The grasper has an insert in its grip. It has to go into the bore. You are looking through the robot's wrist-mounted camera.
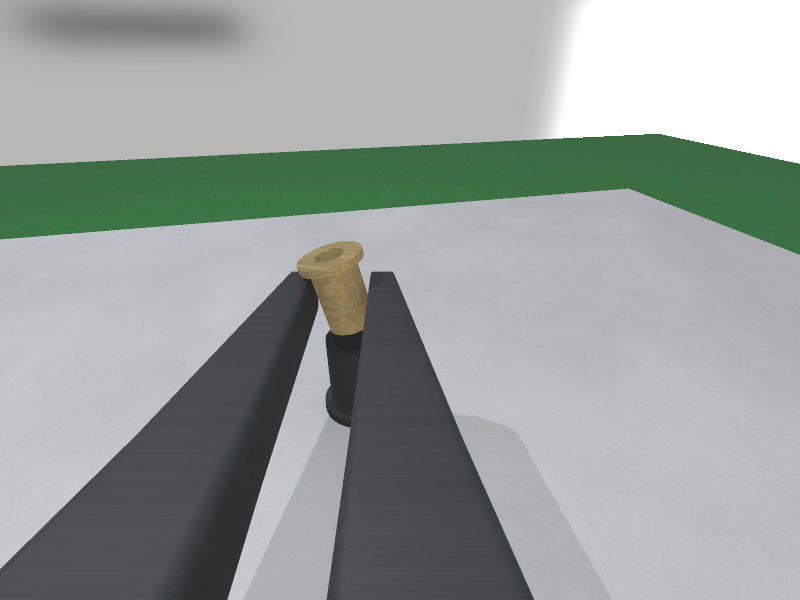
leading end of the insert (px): (352, 321)
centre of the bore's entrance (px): (356, 336)
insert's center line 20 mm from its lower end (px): (329, 256)
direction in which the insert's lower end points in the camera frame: [0.23, 0.85, 0.48]
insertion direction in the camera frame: [0.00, 0.86, 0.51]
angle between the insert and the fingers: 91.2°
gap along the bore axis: 0.004 m
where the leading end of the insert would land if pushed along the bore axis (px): (353, 334)
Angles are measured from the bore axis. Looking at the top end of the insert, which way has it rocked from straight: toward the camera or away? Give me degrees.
Away from the camera, 3.0°
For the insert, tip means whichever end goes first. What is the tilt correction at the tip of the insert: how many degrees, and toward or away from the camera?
3.0° away from the camera
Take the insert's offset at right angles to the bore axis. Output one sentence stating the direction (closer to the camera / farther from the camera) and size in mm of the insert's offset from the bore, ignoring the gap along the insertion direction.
The insert is 1 mm farther from the camera.
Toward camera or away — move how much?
1 mm toward the camera.
